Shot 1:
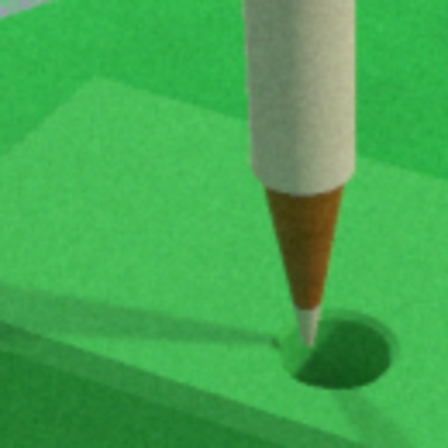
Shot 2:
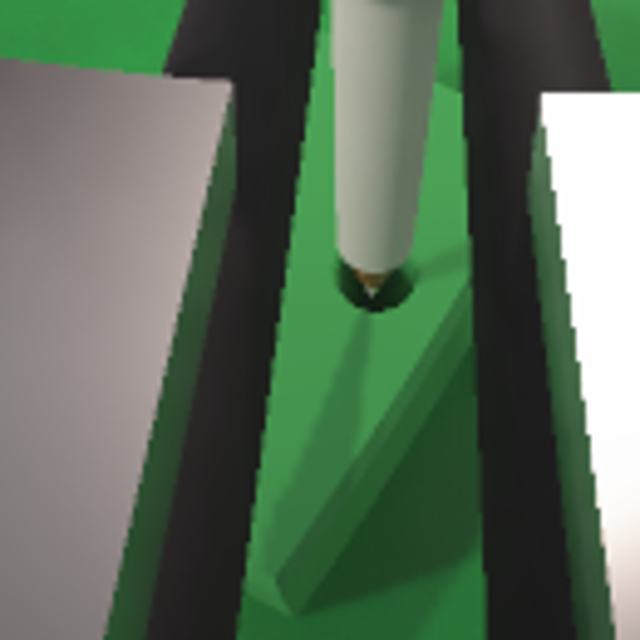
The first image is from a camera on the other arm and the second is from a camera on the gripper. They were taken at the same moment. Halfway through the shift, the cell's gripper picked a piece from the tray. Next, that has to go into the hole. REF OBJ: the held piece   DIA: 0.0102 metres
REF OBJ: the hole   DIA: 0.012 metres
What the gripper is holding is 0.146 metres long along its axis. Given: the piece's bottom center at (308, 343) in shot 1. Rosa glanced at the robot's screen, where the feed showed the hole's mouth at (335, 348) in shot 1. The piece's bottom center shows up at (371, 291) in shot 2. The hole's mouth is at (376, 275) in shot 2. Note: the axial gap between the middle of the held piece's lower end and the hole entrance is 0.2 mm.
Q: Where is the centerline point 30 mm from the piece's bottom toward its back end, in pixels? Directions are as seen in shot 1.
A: (301, 101)
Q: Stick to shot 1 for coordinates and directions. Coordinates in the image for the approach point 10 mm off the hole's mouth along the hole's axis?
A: (337, 272)
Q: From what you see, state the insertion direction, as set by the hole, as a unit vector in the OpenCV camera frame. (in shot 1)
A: [-0.08, 0.76, 0.64]
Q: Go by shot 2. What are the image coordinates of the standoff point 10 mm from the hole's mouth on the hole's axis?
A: (377, 251)
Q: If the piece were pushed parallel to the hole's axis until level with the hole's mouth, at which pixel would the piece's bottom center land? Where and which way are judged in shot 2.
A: (371, 292)
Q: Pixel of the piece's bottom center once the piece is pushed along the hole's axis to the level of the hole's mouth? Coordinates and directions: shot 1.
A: (307, 344)
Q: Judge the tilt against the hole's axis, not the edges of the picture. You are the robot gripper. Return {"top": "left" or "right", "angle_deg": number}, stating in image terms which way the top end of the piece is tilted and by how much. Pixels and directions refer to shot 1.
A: {"top": "left", "angle_deg": 2}
